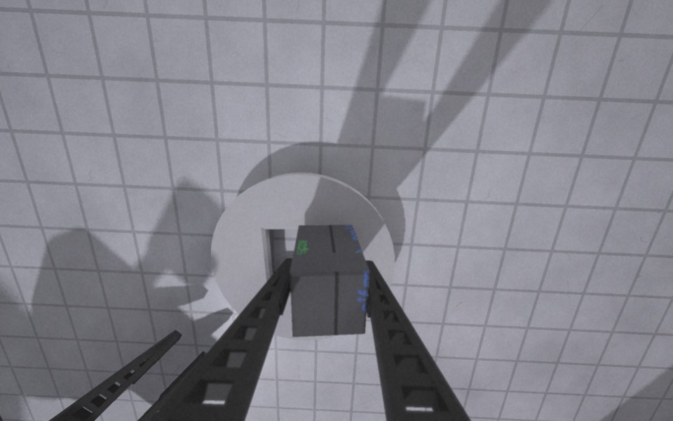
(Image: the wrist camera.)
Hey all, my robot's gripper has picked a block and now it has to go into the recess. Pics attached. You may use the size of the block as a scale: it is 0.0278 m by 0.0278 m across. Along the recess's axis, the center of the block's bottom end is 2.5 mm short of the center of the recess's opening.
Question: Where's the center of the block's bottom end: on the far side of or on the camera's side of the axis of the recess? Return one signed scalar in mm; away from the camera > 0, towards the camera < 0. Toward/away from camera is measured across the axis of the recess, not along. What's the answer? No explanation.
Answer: -11.1
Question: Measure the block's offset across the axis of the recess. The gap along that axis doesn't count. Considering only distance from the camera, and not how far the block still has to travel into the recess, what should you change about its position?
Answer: Move it farther from the camera
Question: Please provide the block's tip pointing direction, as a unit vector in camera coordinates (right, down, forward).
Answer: [-0.08, -0.30, 0.95]
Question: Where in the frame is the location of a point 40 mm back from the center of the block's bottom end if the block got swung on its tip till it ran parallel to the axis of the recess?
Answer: (319, 294)
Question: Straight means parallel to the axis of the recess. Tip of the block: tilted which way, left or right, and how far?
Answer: 6° to the left
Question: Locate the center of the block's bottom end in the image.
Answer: (325, 248)
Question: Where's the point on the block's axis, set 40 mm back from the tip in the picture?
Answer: (329, 296)
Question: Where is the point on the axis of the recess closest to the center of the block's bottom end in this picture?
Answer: (296, 260)
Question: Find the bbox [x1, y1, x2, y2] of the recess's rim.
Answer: [264, 230, 327, 284]
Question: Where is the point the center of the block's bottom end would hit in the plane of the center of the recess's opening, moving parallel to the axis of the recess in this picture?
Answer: (325, 246)
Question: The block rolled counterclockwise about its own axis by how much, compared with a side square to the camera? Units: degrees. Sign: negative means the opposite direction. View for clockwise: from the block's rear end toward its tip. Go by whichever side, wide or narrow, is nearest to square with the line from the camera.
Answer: -4
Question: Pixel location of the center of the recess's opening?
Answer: (296, 258)
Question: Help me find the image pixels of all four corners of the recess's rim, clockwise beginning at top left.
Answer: (264, 230), (326, 230), (327, 284), (269, 284)
